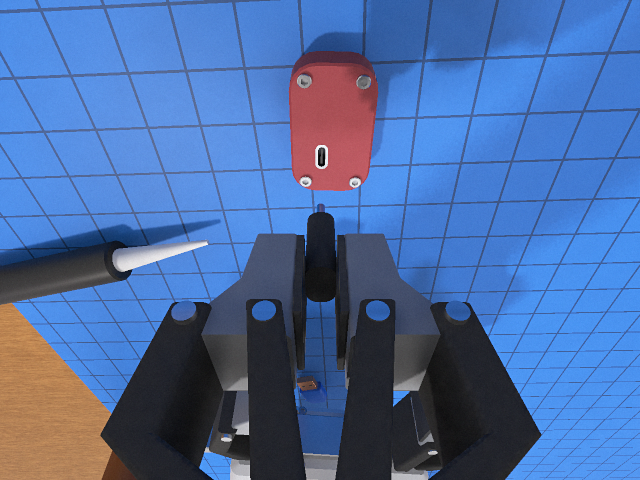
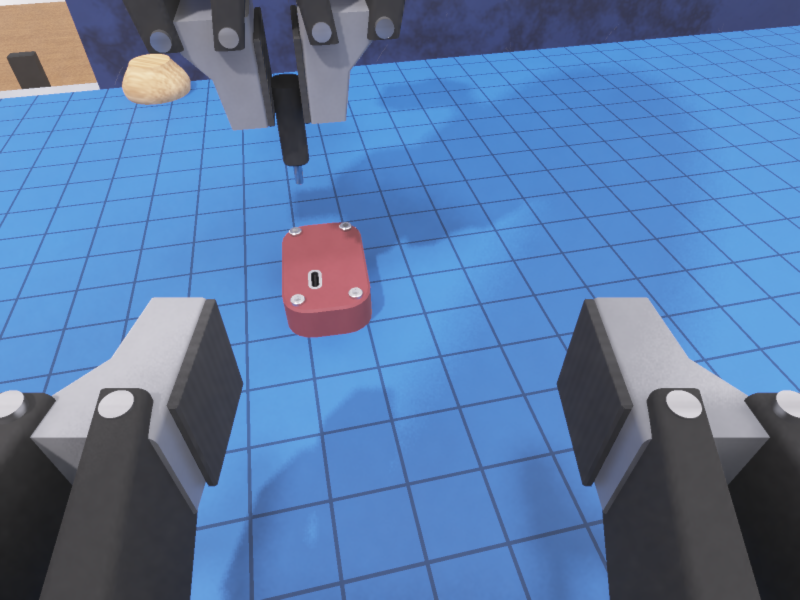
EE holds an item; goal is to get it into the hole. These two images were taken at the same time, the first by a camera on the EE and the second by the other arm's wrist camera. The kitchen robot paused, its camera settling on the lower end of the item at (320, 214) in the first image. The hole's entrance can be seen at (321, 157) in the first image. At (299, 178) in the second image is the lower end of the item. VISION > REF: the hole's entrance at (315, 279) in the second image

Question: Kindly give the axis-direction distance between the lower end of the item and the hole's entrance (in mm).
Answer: 39.0 mm

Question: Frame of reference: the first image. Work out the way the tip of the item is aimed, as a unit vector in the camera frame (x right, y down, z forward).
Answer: [0.00, -0.63, 0.78]

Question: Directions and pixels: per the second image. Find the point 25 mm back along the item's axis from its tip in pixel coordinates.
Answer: (287, 98)

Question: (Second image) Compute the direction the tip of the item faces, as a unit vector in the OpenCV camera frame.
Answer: [0.01, 0.76, 0.65]

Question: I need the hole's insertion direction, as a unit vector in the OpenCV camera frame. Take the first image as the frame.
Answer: [0.01, -0.67, 0.75]

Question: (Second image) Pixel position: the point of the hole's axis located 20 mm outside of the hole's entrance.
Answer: (307, 233)

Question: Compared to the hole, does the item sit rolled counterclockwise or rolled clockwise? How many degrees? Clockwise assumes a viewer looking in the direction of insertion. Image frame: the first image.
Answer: counterclockwise, 0.8°

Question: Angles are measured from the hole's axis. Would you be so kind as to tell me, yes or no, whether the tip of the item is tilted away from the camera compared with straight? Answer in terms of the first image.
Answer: Yes

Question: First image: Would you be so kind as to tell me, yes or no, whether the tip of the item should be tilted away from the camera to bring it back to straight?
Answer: No

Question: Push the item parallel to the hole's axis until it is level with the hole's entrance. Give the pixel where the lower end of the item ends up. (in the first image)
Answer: (321, 150)

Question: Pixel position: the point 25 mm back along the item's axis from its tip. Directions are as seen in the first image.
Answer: (320, 271)

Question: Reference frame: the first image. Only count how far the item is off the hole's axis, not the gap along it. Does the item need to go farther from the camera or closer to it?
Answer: Farther from the camera, by 3.0 mm.

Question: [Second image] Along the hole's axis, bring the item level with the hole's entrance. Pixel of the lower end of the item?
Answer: (314, 273)
